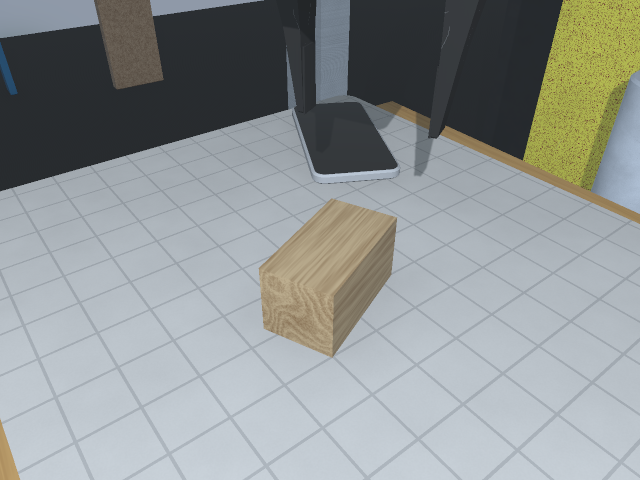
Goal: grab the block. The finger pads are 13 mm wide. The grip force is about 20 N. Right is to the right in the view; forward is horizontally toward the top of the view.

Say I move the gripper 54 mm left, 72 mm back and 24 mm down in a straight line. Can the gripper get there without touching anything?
Yes.
